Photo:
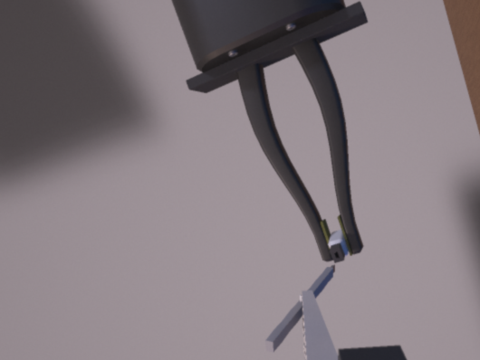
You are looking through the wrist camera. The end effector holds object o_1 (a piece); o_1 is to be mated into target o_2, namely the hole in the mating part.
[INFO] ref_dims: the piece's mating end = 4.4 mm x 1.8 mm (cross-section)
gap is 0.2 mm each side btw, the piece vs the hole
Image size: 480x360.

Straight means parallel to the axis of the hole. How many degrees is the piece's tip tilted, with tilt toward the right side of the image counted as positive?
14°

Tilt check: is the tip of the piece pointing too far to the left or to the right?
right
